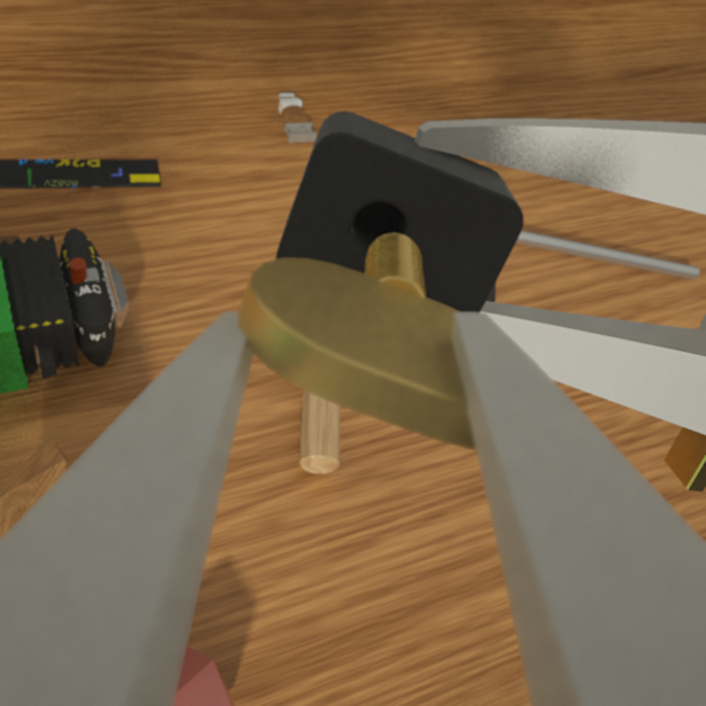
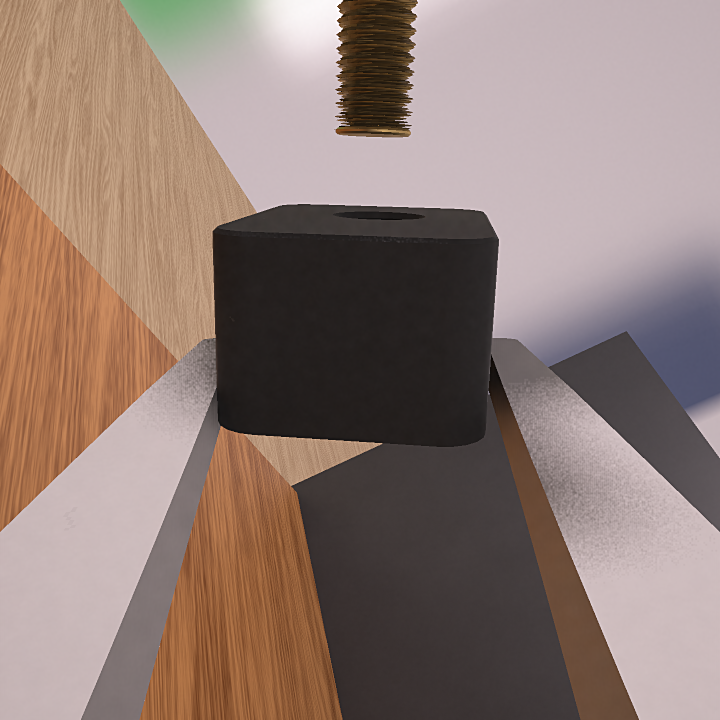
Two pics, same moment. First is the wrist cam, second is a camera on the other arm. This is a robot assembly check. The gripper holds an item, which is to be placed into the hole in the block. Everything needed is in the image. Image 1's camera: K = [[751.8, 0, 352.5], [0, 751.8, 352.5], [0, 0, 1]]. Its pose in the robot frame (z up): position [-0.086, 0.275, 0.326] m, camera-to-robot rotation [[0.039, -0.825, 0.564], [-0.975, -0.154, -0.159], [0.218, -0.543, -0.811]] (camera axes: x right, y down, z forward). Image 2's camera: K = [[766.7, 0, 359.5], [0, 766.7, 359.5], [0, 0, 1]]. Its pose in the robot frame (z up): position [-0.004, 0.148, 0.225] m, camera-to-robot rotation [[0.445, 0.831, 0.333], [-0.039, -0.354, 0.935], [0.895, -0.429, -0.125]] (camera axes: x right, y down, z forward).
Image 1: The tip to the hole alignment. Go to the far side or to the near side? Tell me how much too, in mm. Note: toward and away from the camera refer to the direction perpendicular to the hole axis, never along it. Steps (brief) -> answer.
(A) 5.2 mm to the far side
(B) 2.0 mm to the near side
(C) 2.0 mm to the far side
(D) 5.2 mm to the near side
Image 1: tip at (393, 258), hole at (379, 230)
Image 2: tip at (373, 135), hole at (379, 215)
Let g be the gap along the axis, d the offset away from image 1's camera, and s the offset to the right in image 1
s ≈ 2.3 mm
In image 1 it looks 5.0 mm out along the axis: 0.31 g + 0.95 d - 0.02 s = 5.0
In image 2 it looks 10.0 mm out along the axis: 1.0 g - 0.03 d - 0.08 s = 10.0
Solving: g = 10.2 mm, d = 2.0 mm
Answer: B
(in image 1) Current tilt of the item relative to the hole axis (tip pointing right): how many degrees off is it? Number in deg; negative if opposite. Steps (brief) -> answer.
Tip at (393, 258)
50 mm back along its center line: (394, 395)
If it were straight, that would be at (405, 401)
The difference has a component of 9.9 px left
At about 8.3 px/mm, that's 9.9 / 8.3 = 1.2 mm
Its tail end leans asin(1.2 / 50) = 1° that way, so its tip points right
Answer: 1
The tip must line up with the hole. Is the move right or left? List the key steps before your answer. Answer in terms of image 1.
Tip at (393, 258), hole at (379, 230)
Gap along the axis ≈ 10.2 mm
Pushed straight in, it lands at (392, 239)
Its miss has a component of 11.8 px right
Scale that way ≈ 5.23 px/mm
Offset = 11.8 / 5.23 = 2.3 mm
Answer: left
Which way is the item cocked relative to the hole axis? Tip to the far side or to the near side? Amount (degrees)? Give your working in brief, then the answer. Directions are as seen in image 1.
Tip at (393, 258)
50 mm back along its center line: (394, 395)
If it were straight, that would be at (405, 401)
The difference has a component of 6.5 px to the near side
At about 7.13 px/mm, that's 6.5 / 7.13 = 0.9 mm
Its tail end leans asin(0.9 / 50) = 1° that way, so its tip points to the far side
Answer: 1 degree to the far side
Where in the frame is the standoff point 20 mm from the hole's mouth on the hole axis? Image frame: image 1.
(381, 268)
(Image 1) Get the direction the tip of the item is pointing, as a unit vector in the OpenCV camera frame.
[0.05, -0.44, 0.90]
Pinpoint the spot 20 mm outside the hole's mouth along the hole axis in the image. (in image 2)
(383, 55)
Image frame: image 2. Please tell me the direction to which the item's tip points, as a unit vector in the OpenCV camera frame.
[-0.03, 0.97, 0.24]
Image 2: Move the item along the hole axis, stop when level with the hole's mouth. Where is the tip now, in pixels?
(370, 217)
